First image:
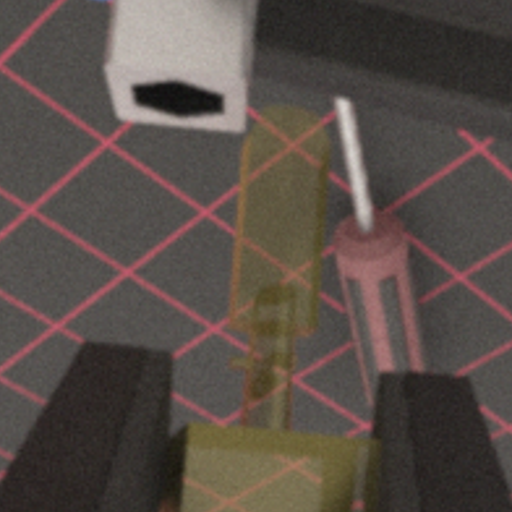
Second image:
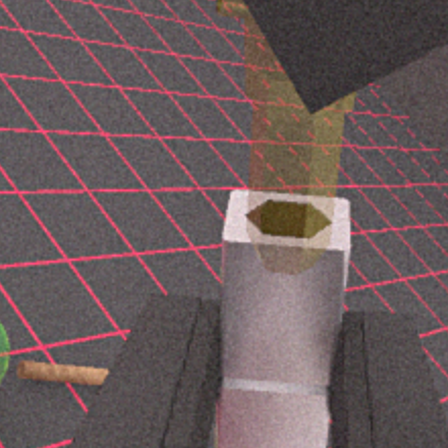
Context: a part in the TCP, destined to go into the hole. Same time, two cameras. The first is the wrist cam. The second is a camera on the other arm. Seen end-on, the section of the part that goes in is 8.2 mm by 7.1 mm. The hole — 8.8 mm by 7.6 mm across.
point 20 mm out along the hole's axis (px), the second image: (303, 30)
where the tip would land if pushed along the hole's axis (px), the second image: (285, 265)
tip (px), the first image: (288, 116)
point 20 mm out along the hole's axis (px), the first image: (154, 320)
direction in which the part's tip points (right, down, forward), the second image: [-0.08, 0.82, 0.57]
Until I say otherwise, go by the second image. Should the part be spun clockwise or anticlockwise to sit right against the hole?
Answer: anticlockwise
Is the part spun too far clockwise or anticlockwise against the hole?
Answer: clockwise
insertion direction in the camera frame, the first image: [0.09, -0.99, 0.14]
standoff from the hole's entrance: 0 mm
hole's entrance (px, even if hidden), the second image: (288, 218)
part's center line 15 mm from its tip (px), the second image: (297, 115)
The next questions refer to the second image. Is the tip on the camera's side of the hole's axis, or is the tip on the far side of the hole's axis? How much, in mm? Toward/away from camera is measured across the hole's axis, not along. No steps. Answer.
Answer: camera's side, 10 mm
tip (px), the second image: (286, 261)
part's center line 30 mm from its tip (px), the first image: (262, 452)
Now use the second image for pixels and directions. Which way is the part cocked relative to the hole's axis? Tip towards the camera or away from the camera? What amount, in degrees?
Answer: away, 1°
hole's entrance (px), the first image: (178, 99)
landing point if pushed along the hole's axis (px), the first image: (288, 111)
